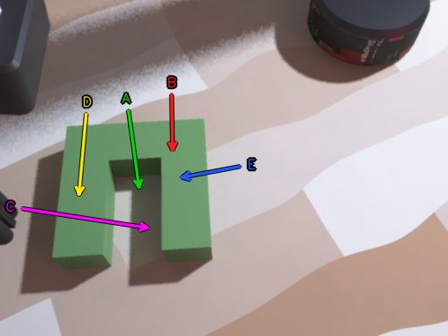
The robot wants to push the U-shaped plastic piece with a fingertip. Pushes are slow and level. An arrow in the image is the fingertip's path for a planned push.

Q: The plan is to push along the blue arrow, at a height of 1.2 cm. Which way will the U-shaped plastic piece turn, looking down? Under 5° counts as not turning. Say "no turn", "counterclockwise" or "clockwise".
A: no turn
